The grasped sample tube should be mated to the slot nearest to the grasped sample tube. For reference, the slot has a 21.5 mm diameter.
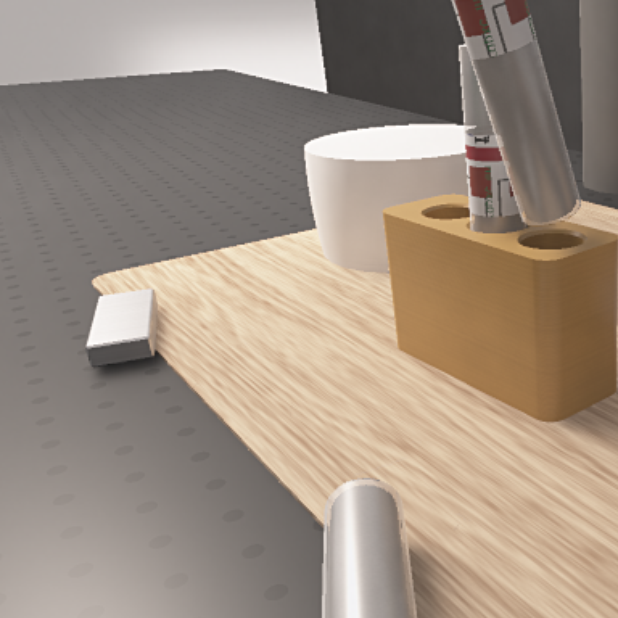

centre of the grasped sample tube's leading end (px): (552, 213)
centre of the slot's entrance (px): (552, 238)
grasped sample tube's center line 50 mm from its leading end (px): (508, 64)

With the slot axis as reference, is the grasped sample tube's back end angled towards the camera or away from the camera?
towards

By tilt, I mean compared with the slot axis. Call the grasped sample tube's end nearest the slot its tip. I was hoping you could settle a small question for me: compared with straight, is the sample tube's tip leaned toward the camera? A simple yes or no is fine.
No
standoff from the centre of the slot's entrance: 9 mm
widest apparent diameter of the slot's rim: 63 px
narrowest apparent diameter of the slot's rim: 18 px
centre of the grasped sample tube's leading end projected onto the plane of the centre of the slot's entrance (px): (552, 239)
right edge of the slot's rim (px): (583, 238)
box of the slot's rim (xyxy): [520, 230, 583, 248]

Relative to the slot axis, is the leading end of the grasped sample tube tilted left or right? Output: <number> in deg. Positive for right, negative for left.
14

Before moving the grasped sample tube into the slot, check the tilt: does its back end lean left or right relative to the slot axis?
left
